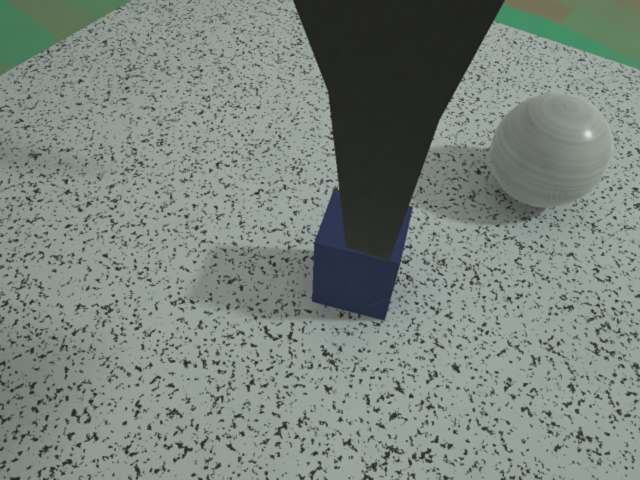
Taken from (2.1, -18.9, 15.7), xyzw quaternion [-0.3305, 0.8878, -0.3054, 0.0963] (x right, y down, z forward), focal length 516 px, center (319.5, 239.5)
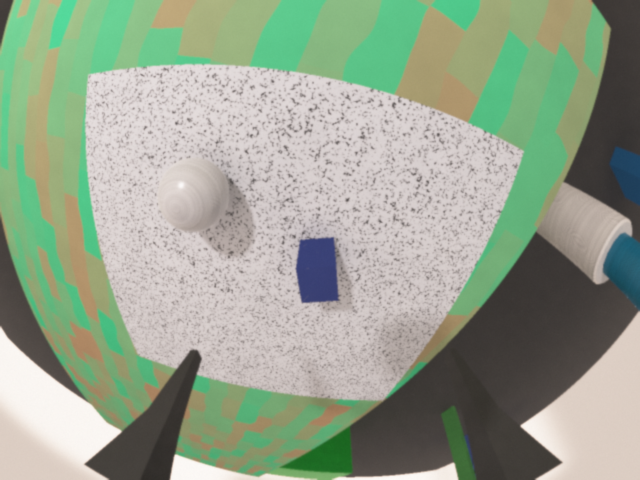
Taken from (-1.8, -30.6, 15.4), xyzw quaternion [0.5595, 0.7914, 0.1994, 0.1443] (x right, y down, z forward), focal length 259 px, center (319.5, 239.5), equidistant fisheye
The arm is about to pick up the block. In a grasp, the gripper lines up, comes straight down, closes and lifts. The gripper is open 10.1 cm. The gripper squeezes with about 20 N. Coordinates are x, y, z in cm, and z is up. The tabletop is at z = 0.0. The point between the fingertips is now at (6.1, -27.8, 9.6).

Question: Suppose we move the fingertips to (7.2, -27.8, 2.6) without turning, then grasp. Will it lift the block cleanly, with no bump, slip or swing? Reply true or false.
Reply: true

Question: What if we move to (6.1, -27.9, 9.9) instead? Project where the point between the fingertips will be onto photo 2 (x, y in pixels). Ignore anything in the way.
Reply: (318, 368)

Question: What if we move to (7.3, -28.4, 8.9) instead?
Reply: (298, 361)
